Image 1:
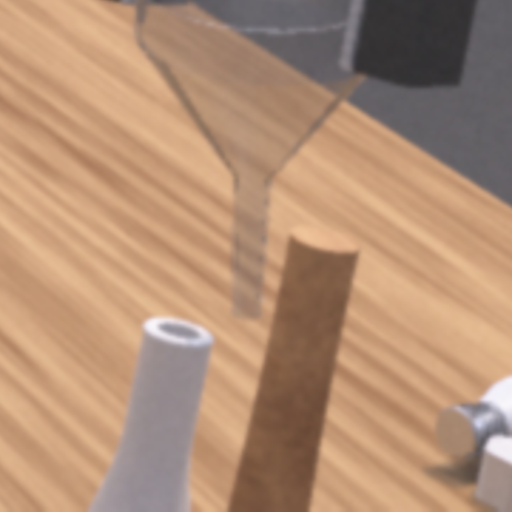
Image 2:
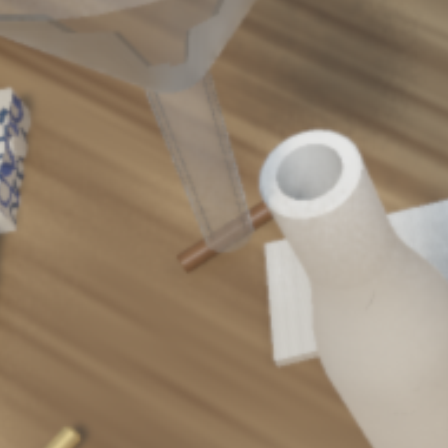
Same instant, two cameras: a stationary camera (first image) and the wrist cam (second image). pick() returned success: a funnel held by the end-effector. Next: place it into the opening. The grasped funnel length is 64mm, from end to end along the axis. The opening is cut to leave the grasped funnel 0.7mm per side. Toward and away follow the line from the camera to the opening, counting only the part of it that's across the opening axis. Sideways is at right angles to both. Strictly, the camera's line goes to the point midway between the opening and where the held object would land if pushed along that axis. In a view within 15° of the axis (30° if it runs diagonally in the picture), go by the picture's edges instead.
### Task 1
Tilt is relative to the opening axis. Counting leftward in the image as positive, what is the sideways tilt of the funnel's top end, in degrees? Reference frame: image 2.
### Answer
-9°
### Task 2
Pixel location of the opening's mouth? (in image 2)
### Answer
x=309, y=171
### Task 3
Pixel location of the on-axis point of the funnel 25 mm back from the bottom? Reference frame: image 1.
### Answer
x=252, y=187
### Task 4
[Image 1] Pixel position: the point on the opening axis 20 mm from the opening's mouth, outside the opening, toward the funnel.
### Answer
x=200, y=227
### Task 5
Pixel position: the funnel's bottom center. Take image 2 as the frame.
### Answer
x=229, y=234
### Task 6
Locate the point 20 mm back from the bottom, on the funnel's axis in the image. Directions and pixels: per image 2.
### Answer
x=189, y=116
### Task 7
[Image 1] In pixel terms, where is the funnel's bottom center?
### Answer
x=246, y=313
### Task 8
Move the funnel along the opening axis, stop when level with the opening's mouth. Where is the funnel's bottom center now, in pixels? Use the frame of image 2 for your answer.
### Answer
x=240, y=251
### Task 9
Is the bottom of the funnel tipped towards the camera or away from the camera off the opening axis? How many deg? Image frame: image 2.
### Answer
7° towards
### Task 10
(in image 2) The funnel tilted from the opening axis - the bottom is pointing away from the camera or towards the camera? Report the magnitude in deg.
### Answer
7° towards
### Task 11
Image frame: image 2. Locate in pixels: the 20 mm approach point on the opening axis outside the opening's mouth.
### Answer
x=262, y=80
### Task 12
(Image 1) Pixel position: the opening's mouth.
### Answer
x=179, y=330
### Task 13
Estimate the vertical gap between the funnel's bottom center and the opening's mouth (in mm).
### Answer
4.1
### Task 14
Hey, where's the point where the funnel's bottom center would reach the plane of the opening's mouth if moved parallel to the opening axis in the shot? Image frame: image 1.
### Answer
x=241, y=334
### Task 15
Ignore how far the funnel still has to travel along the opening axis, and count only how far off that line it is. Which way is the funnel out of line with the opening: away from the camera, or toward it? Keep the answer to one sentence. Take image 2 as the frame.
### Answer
It is out of line toward the camera.
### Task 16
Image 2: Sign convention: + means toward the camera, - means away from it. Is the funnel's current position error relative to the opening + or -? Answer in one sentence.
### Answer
The error is +.
